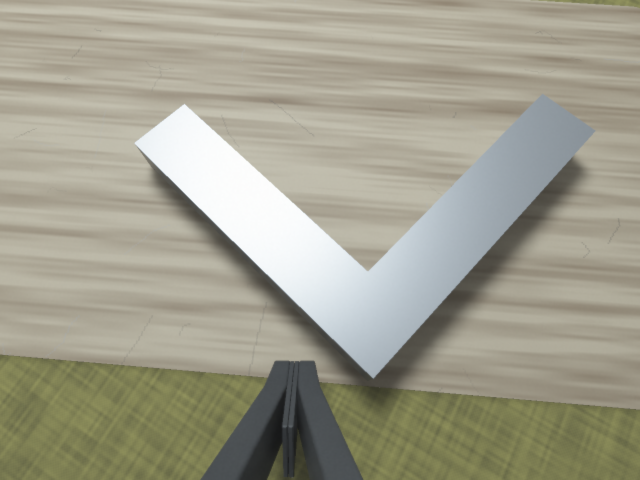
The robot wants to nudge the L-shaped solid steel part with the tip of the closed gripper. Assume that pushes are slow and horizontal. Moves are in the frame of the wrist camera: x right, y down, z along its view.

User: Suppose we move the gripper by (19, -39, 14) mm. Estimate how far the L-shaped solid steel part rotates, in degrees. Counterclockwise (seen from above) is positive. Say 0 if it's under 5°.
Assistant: 0

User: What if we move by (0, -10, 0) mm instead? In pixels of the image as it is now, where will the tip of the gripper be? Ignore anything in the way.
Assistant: (295, 356)

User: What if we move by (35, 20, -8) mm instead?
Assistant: (386, 443)

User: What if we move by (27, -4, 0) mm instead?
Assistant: (363, 371)
